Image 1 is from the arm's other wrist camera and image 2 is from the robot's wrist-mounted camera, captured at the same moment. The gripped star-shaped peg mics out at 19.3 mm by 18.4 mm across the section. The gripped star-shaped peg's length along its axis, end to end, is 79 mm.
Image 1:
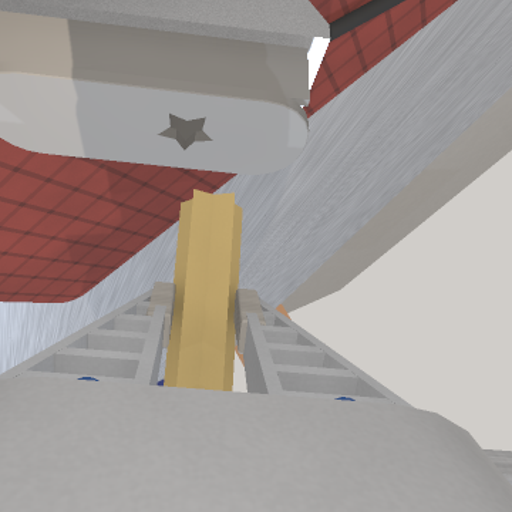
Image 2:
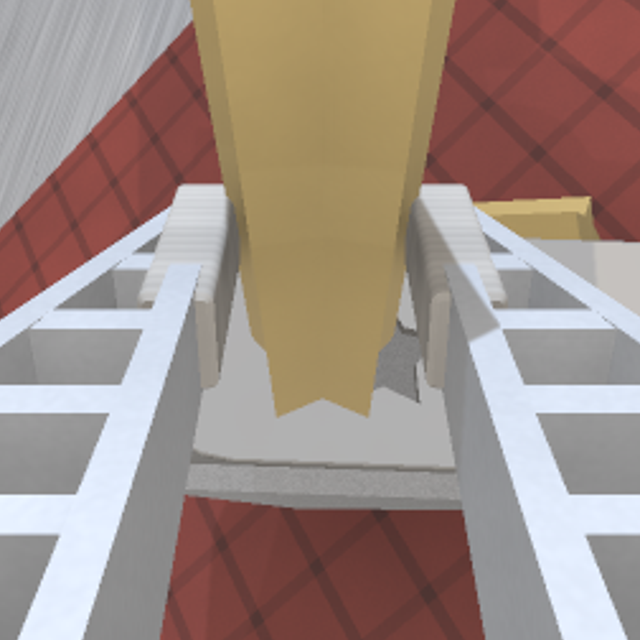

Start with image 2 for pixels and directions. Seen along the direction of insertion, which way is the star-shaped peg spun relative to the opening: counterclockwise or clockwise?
It's spun counterclockwise.

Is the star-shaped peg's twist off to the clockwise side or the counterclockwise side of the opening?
counterclockwise

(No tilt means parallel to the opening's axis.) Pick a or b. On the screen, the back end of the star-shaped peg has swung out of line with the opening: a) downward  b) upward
b

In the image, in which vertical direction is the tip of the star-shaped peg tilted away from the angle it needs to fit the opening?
Down

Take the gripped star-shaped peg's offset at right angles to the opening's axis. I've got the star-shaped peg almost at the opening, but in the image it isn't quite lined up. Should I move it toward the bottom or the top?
top

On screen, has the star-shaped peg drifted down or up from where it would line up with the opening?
Down

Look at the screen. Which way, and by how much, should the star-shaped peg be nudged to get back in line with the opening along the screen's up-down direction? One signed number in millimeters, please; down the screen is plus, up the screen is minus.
-8 mm

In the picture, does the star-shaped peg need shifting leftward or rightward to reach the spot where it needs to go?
It needs shifting rightward.

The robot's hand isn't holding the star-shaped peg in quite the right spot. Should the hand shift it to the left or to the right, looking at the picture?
It should shift it to the right.

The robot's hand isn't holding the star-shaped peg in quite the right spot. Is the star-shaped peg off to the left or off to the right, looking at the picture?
It's off to the left.
